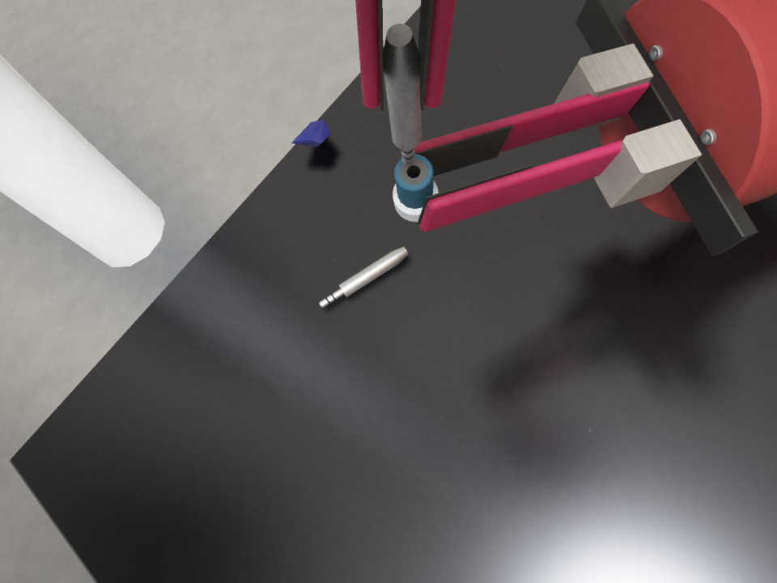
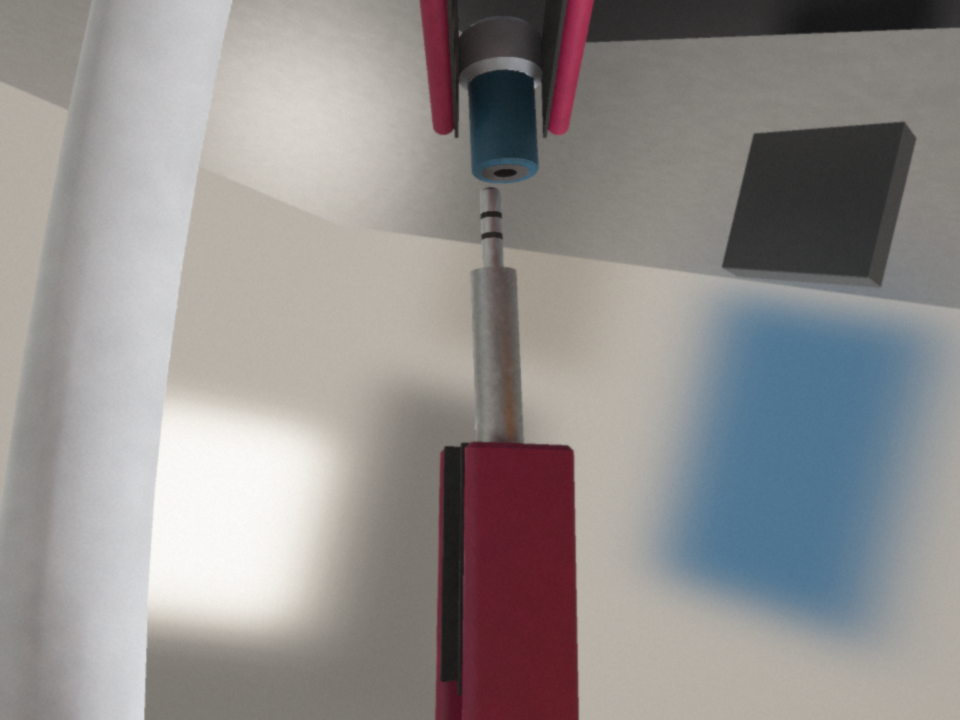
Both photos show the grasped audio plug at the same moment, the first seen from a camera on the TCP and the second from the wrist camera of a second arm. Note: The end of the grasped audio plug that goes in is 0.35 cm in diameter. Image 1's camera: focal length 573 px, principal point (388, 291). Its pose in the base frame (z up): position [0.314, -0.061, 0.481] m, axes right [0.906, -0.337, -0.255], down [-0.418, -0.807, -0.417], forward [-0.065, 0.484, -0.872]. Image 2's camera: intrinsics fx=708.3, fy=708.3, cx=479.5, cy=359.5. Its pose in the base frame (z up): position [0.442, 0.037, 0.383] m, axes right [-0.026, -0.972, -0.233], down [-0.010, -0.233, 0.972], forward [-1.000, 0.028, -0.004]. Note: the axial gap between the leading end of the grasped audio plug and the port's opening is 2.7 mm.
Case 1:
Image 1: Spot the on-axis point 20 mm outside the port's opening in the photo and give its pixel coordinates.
(410, 138)
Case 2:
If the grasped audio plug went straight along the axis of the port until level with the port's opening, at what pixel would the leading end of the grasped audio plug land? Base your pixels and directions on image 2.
(489, 174)
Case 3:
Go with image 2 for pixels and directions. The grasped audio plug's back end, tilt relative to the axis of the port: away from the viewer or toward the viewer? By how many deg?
toward, 0.9°
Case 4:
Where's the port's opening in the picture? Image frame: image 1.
(413, 171)
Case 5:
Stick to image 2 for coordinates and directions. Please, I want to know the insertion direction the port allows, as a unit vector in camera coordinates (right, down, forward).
[-0.04, -0.99, 0.09]
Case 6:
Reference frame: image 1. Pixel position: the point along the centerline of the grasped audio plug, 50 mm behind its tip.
(400, 47)
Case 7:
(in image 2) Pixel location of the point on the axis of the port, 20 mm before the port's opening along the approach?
(510, 291)
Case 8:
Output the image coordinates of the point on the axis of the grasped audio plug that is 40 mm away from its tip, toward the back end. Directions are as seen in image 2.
(499, 430)
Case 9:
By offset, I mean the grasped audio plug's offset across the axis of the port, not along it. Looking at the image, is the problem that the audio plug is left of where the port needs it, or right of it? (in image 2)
It's left of it.
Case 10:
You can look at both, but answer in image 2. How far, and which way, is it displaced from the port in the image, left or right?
2.6 mm left
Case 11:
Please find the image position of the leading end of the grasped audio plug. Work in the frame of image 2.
(490, 189)
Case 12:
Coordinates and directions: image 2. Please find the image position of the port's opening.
(505, 172)
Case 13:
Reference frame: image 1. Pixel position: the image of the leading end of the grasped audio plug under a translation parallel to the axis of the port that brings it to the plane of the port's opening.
(408, 164)
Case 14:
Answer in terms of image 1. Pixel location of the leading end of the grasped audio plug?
(408, 160)
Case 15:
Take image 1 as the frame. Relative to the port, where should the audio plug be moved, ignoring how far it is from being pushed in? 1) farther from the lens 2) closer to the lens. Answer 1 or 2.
2
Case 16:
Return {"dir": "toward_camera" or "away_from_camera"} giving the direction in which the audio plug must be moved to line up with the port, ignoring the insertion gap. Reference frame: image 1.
{"dir": "toward_camera"}
